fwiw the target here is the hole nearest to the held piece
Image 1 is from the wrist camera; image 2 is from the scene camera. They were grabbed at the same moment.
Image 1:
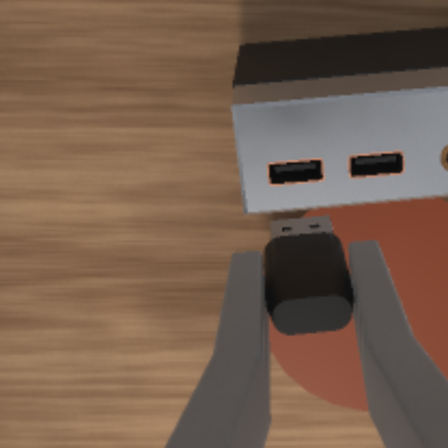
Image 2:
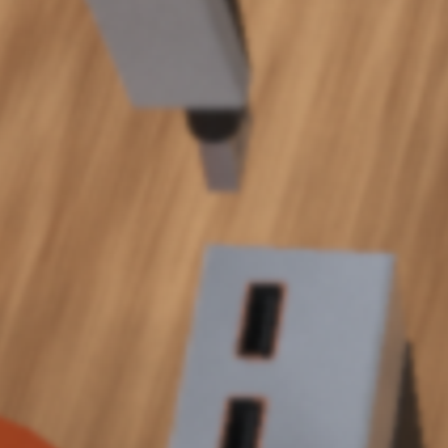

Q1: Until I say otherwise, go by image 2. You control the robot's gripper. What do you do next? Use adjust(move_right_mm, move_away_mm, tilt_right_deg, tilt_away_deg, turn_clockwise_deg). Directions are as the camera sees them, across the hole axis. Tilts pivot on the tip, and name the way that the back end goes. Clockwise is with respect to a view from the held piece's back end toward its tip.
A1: adjust(0.2, -0.1, 0, 1, 0)
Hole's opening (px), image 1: (295, 172)
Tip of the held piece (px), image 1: (300, 228)
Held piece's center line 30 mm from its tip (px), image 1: (308, 290)
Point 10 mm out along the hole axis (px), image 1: (296, 185)
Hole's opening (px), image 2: (261, 320)
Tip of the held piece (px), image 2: (230, 155)
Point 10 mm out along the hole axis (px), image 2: (253, 278)
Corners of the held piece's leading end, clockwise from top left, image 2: (220, 118), (254, 119), (240, 194), (206, 192)
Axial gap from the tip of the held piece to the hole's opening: 37.1 mm
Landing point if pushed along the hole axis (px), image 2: (259, 320)
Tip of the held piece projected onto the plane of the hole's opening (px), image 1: (295, 172)
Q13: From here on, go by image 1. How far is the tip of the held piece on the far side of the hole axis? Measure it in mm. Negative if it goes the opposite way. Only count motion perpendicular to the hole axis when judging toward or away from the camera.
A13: 0.2
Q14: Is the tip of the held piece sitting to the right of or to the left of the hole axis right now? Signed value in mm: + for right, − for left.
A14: 0.0
